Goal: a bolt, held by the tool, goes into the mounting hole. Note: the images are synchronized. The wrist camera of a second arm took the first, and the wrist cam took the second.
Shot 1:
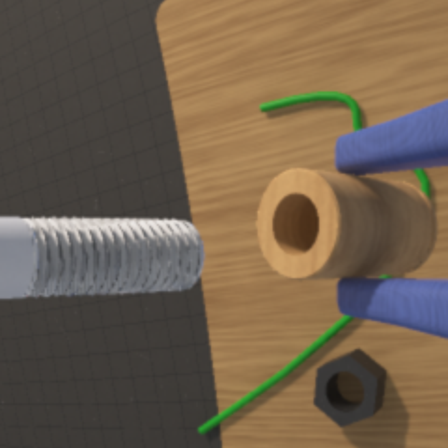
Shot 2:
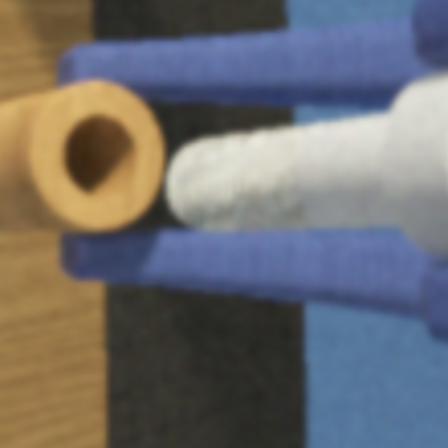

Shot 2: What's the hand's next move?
Move the bolt 4.8 mm toward the top of the picture. Then push it straight in.
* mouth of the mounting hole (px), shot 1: [295, 224]
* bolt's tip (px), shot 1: [183, 255]
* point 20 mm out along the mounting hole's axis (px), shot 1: [206, 221]
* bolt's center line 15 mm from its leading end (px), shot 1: [91, 256]
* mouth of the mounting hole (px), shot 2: [100, 155]
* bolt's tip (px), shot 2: [205, 186]
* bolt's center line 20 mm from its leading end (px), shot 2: [306, 177]
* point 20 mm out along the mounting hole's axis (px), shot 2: [180, 144]
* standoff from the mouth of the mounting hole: 24.8 mm
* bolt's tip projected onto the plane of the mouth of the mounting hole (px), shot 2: [103, 195]
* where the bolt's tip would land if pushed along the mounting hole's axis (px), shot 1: [297, 253]
